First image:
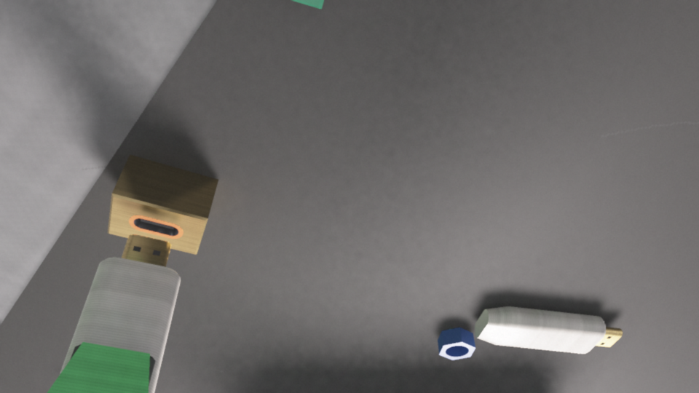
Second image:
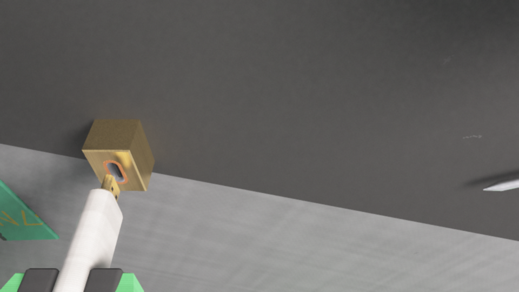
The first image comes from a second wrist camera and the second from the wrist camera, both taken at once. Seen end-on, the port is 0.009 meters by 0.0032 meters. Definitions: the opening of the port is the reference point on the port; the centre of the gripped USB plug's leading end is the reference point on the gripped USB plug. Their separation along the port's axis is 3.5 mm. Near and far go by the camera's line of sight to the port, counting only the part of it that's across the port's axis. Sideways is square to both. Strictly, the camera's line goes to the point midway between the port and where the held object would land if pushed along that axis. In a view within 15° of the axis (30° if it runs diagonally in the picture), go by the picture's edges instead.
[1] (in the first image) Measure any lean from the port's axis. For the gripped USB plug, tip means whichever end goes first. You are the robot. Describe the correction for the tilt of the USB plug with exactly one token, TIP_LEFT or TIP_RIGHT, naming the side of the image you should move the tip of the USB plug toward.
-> TIP_RIGHT
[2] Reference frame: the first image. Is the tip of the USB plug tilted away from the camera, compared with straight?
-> No
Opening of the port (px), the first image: (156, 227)
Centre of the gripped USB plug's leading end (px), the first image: (150, 240)
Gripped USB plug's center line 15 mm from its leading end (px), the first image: (130, 308)
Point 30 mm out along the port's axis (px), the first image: (106, 365)
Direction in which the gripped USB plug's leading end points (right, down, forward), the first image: [-0.01, -0.76, 0.65]
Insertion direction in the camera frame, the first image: [0.02, -0.72, 0.70]
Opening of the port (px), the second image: (115, 172)
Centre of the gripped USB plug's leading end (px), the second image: (112, 183)
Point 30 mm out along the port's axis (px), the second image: (79, 277)
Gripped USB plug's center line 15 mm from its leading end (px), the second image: (97, 231)
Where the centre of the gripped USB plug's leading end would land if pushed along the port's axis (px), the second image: (116, 173)
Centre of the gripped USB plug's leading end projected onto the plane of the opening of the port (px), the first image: (155, 226)
